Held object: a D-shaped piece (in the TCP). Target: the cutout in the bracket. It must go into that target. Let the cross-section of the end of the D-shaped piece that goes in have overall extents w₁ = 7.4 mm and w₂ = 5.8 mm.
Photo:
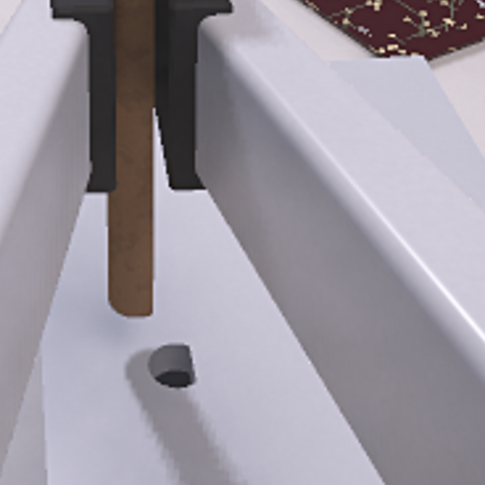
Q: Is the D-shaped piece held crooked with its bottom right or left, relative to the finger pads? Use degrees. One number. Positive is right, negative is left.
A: 0

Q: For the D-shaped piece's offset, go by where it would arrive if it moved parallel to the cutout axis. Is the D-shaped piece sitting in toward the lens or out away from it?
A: out

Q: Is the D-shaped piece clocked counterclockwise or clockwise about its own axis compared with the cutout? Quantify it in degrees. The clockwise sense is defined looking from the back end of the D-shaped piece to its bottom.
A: clockwise, 1°

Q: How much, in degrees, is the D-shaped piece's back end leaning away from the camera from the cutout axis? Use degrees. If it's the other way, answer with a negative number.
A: 4

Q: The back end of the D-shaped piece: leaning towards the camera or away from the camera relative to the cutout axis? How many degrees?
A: away, 4°
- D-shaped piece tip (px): [135, 299]
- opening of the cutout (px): [176, 365]
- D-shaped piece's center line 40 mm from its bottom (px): [134, 34]
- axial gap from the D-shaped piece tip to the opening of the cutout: 0.0067 m
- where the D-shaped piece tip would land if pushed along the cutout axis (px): [136, 336]
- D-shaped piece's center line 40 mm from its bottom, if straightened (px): [129, 45]
